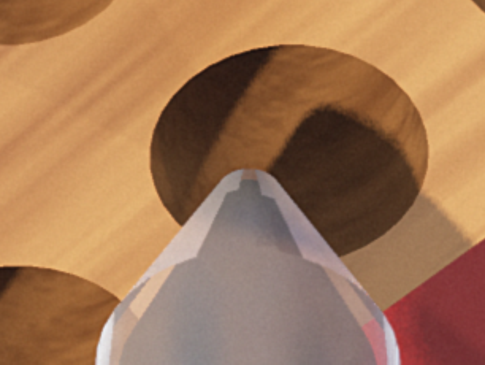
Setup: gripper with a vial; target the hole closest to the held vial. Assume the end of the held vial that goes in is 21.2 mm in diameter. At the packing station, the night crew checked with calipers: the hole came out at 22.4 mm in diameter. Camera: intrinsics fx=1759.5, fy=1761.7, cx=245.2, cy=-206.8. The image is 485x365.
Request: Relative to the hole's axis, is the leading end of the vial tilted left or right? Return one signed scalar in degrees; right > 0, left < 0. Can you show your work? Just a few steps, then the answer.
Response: Leading end at [248, 195]
10 mm back along its center line: [248, 281]
If it were straight, that would be at [250, 285]
The difference has a component of 2.0 px left
At about 13.46 px/mm, that's 2.0 / 13.46 = 0.1 mm
Its rear end leans asin(0.1 / 10) = 1° that way, so its leading end points right
=> +1

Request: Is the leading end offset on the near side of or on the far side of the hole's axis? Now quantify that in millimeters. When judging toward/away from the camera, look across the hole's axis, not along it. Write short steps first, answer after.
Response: Leading end at [248, 195], hole at [289, 159]
Gap along the axis ≈ 2.1 mm
Pushed straight in, it lands at [248, 178]
Its miss has a component of 17.8 px to the far side
Scale that way ≈ 9.81 px/mm
Offset = 17.8 / 9.81 = 1.8 mm
=> 1.8 mm to the far side

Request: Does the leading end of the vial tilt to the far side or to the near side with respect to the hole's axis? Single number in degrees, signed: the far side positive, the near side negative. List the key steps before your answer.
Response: If it were straight, the vial would be seen about 41° from end-on
It's seen about 38° from end-on
Its rear end leans 41 - 38 = 3° to the near side, so its leading end points to the far side
=> +3

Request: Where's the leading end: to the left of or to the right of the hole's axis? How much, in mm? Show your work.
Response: Leading end at [248, 195], hole at [289, 159]
Gap along the axis ≈ 2.1 mm
Pushed straight in, it lands at [248, 178]
Its miss has a component of 41.3 px left
Scale that way ≈ 12.47 px/mm
Offset = 41.3 / 12.47 = 3.3 mm
=> 3.3 mm left

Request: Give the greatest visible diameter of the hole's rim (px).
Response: 279

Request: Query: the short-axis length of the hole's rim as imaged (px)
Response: 219

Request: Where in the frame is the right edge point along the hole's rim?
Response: [428, 154]

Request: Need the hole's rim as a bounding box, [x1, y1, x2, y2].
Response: [150, 45, 428, 264]

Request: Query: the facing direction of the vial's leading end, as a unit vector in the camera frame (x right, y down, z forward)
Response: [0.01, -0.43, 0.90]

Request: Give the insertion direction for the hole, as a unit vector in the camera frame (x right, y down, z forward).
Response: [-0.01, -0.47, 0.88]
